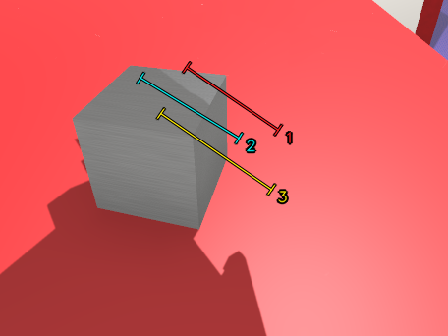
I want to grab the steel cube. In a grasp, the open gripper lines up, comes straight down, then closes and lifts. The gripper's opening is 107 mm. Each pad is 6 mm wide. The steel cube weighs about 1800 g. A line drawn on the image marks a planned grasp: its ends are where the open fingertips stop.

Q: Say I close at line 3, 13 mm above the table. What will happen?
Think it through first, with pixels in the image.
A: Open fingertips: (160, 113) and (271, 189)
Way in: clear.
The fingers overlap it by 49 mm from their tips.
They meet a corner or a slope.
That's too steep for friction to hold.
Answer: It slips out as the fingers close.
